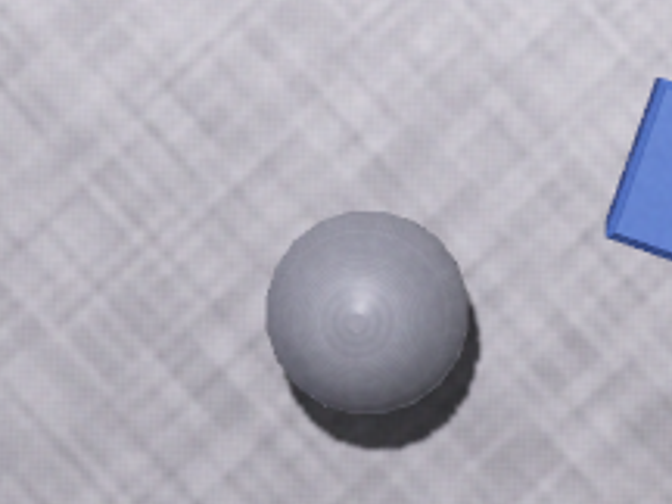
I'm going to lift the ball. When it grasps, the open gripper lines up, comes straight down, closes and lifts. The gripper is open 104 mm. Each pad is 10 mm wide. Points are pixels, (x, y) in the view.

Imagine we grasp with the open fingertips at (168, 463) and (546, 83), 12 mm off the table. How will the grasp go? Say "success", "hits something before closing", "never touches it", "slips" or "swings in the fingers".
success
